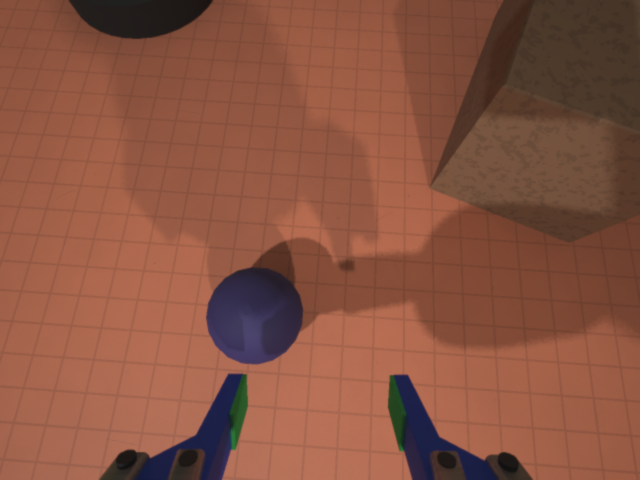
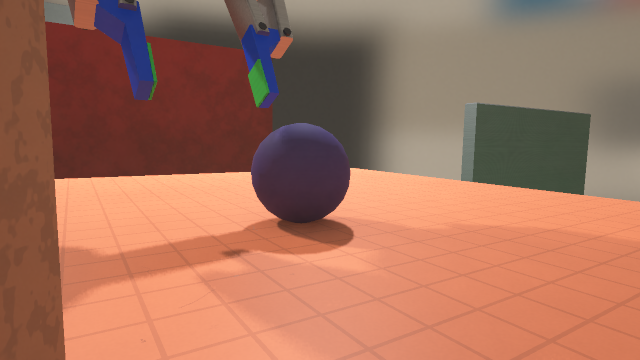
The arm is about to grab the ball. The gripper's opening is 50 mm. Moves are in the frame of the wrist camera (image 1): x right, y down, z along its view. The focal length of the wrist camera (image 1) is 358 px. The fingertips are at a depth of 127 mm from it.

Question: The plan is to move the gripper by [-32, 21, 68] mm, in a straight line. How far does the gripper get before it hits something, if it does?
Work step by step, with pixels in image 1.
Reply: Path of the gripper's tip: [318, 390] to [259, 376]
Height above the table: 56 mm to -15 mm
After 59 mm, a finger hits the table at [323, 391].
Answer: About 59 mm
